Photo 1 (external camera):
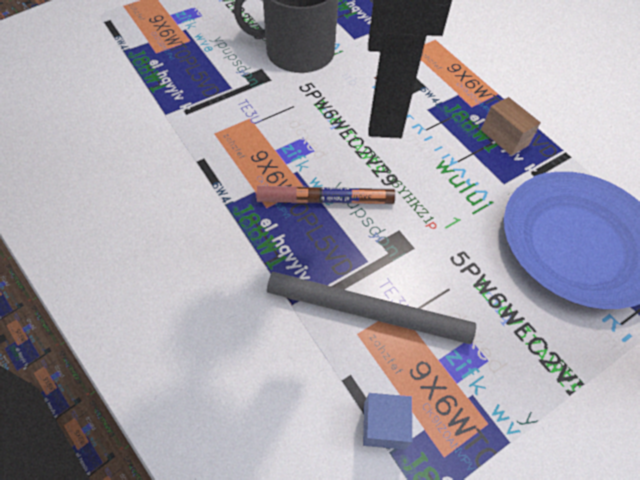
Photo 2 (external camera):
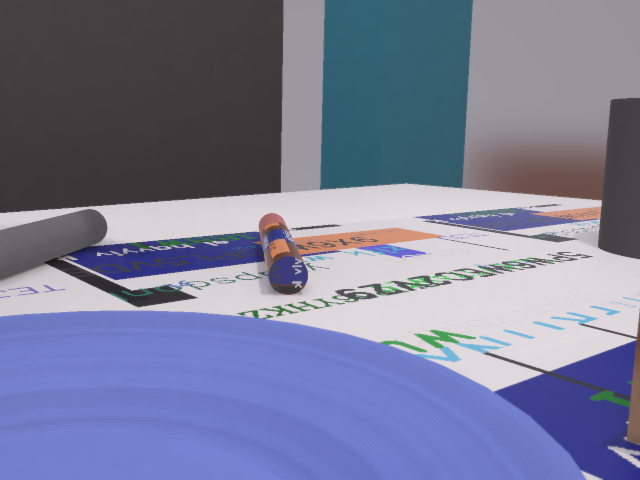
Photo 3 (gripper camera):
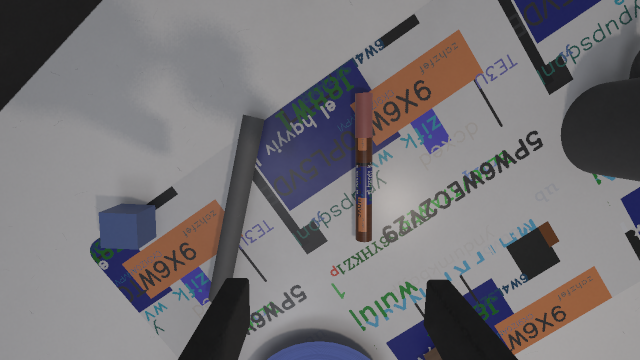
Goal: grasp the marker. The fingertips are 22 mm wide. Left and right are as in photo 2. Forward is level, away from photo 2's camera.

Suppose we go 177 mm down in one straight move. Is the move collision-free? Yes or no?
No
